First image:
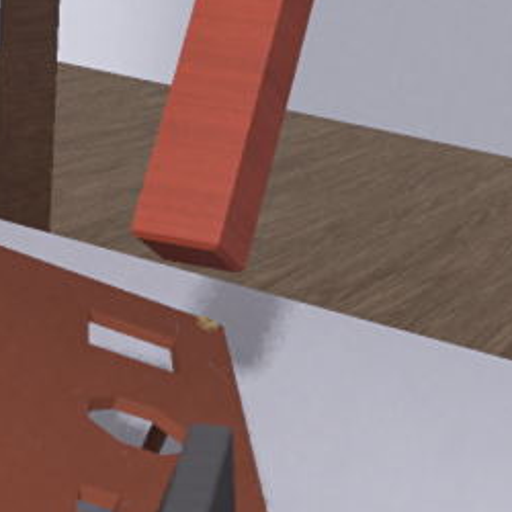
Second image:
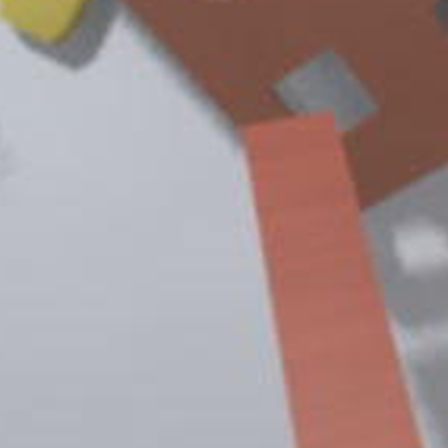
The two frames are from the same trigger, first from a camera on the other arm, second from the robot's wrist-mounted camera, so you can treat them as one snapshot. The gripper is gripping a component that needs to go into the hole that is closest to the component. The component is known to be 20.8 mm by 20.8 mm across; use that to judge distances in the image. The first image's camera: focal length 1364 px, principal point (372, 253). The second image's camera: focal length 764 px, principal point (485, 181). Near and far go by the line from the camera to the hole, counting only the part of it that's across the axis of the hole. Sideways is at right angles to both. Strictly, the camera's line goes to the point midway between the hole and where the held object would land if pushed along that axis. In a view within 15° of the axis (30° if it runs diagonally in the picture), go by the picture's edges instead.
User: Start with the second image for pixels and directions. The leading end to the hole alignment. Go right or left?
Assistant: right
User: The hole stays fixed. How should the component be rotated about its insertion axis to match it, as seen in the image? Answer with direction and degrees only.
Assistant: counterclockwise 32.1 degrees
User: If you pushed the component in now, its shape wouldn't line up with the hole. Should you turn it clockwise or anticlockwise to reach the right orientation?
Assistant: Turn it anticlockwise.
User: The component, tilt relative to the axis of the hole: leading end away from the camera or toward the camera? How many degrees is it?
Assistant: toward, 11.9°
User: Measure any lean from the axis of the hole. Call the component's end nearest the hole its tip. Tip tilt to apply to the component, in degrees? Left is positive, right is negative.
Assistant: -26.1°
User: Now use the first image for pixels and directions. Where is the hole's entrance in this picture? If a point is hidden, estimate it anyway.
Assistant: (133, 341)
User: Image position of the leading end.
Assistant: (187, 255)
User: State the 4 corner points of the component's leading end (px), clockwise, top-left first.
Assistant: (136, 237), (213, 250), (237, 273), (163, 260)
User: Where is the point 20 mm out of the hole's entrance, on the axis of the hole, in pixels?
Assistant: (167, 264)
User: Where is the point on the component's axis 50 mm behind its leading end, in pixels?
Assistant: (241, 54)
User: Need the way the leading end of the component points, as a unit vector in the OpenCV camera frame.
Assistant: [-0.22, 0.95, -0.24]
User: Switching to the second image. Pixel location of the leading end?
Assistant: (292, 144)
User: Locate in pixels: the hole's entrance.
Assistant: (324, 100)
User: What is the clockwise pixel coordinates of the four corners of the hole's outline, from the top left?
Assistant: (267, 88), (331, 47), (381, 112), (318, 150)
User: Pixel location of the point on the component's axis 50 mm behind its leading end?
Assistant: (332, 325)
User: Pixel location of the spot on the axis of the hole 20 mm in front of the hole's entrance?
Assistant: (310, 134)
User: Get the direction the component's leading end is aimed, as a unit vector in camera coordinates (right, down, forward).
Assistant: [-0.31, -0.76, 0.57]
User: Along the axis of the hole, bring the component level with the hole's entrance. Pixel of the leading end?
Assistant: (312, 102)
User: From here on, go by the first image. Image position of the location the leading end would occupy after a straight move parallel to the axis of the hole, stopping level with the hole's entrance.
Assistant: (147, 348)
